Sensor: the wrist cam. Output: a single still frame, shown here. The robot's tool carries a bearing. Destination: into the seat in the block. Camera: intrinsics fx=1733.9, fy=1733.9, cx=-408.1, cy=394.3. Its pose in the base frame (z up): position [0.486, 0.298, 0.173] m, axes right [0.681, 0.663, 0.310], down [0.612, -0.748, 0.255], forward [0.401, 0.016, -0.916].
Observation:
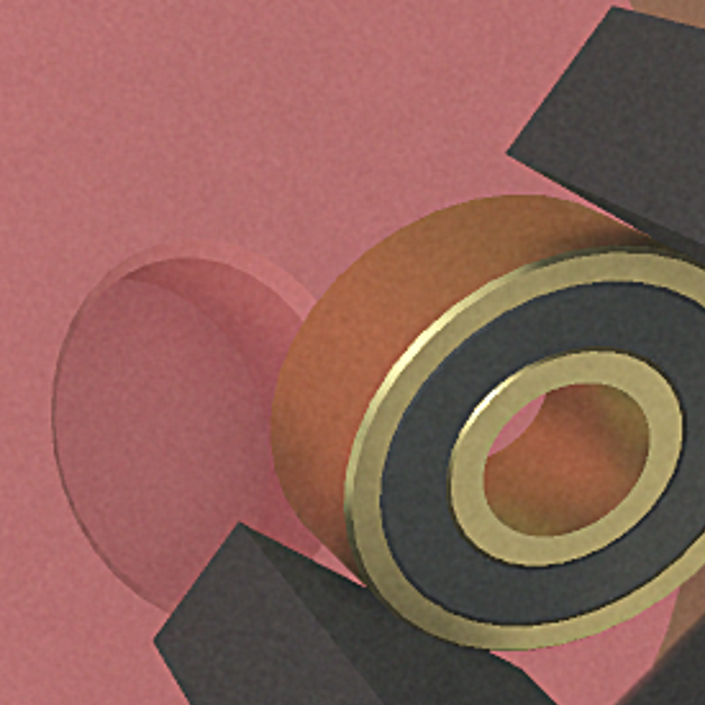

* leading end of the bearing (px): (471, 393)
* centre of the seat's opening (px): (216, 429)
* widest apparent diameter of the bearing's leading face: 438 px
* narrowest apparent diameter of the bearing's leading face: 338 px
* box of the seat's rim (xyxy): [66, 254, 357, 608]
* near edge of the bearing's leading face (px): (274, 393)
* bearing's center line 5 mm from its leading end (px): (521, 428)
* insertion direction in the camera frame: [-0.34, 0.13, 0.93]
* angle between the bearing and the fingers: 7.0°
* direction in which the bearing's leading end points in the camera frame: [-0.09, -0.40, 0.91]
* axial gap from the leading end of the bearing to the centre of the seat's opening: 22.0 mm
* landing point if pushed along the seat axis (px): (215, 433)

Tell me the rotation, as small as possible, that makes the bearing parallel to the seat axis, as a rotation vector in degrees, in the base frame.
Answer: [-32, -9, -5]

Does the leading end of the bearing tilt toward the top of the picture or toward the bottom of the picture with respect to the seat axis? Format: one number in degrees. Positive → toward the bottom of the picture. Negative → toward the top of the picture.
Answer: -28.4

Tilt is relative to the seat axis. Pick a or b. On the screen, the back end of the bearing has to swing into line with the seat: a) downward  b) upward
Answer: b

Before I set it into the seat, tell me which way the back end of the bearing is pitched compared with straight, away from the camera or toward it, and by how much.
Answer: Toward the camera by 19.3°

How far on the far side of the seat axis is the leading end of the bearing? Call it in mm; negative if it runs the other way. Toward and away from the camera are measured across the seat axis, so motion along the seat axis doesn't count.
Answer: -0.1

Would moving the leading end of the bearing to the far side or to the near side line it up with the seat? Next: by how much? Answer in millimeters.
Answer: 0.1 mm to the far side
